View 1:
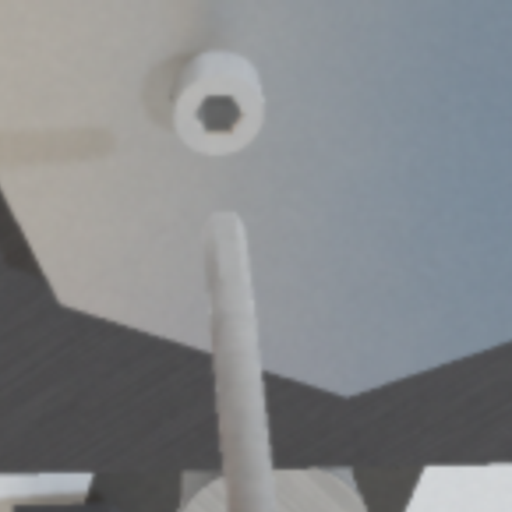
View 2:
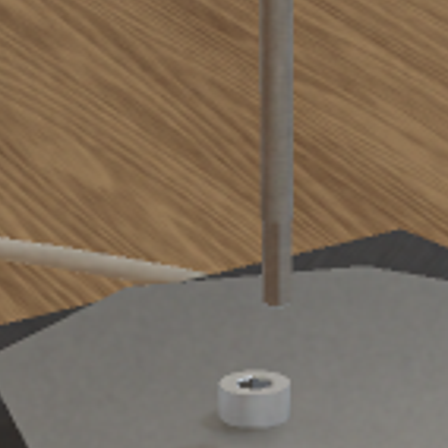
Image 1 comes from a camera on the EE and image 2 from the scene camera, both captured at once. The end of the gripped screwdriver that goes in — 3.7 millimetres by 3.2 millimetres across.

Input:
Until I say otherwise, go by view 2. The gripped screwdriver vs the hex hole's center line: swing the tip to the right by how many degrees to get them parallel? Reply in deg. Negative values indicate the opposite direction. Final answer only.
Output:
0.1

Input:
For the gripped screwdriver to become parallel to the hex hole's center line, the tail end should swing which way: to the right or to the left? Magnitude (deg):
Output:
0.1° left

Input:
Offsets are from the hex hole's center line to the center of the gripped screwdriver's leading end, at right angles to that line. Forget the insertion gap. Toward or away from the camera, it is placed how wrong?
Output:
Too much toward the camera

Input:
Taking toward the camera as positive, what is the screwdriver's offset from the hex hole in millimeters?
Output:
3.5 mm

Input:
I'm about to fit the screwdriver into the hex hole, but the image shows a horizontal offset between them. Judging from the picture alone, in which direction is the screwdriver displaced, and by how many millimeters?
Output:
Right, 2.5 mm.
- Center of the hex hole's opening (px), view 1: (218, 115)
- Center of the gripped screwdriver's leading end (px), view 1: (223, 226)
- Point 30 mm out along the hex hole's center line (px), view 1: (238, 318)
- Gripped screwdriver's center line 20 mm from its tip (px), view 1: (237, 367)
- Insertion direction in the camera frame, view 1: [0.00, -0.74, 0.67]
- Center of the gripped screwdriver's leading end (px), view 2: (276, 303)
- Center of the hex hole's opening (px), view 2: (254, 382)
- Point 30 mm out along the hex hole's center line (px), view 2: (253, 127)
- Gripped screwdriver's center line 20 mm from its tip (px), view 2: (276, 130)
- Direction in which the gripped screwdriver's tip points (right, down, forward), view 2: [-0.03, 0.96, 0.27]
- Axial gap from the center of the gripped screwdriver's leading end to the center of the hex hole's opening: 10.6 mm
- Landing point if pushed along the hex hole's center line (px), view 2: (277, 393)
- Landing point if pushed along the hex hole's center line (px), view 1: (216, 158)

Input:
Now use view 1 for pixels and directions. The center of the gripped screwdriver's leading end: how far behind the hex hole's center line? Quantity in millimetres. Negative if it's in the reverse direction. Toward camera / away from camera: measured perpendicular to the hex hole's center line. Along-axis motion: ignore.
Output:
4.3
